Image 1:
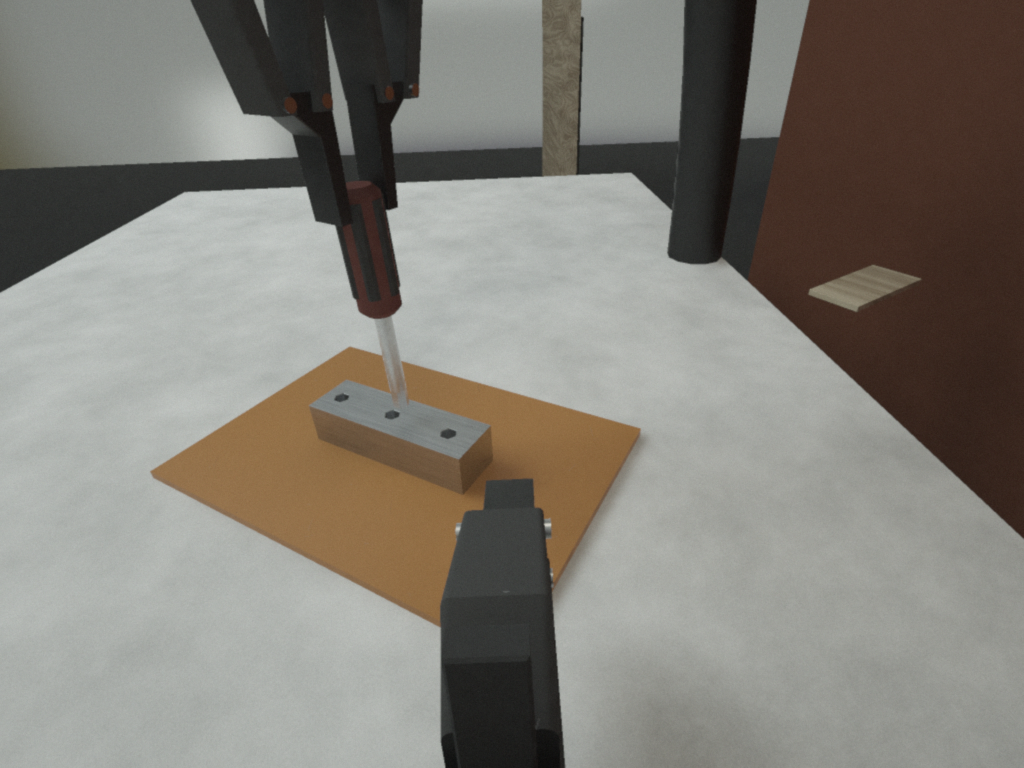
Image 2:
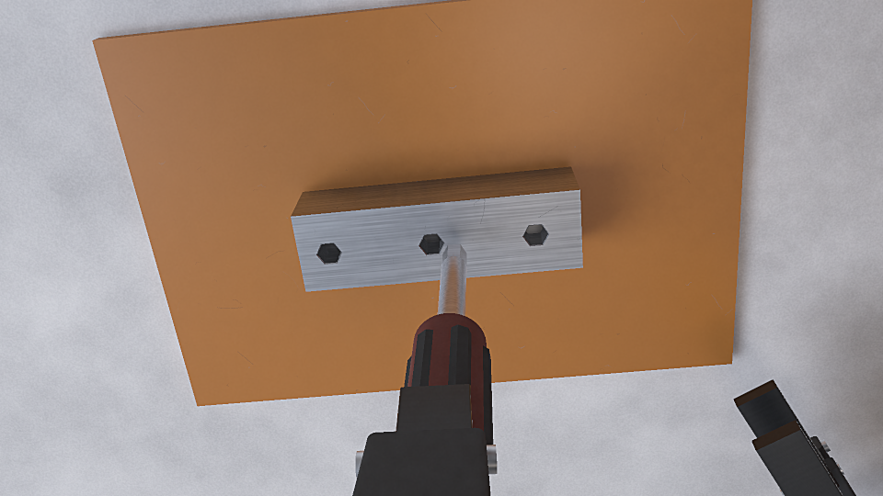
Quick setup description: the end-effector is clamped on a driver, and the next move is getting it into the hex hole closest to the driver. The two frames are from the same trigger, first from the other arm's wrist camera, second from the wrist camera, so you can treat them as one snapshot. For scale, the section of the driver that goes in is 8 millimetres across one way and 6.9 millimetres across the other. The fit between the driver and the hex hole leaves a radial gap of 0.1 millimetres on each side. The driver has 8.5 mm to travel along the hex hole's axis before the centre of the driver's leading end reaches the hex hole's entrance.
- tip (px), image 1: [401, 404]
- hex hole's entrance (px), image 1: [392, 414]
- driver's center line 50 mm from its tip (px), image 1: [382, 314]
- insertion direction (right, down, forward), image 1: [0.03, 0.83, 0.55]
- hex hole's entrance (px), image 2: [431, 244]
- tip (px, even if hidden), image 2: [454, 253]
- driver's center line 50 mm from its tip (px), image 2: [450, 335]
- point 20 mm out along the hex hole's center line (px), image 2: [430, 271]
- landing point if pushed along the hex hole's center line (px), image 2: [454, 242]
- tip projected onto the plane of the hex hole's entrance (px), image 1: [404, 418]

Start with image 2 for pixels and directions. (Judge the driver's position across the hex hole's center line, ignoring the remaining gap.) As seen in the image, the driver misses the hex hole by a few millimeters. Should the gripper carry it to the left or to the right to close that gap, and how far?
To the left, 8 mm

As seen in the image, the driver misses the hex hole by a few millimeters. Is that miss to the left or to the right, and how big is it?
To the right, 8 mm

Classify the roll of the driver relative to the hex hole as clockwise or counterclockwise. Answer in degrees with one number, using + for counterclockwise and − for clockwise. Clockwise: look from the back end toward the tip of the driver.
-3

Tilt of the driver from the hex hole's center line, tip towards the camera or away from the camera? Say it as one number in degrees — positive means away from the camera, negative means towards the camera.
-1

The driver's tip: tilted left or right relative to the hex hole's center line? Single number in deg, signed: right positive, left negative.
1

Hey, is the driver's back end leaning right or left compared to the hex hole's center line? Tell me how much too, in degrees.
left, 1°

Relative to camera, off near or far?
Near

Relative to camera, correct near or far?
Far
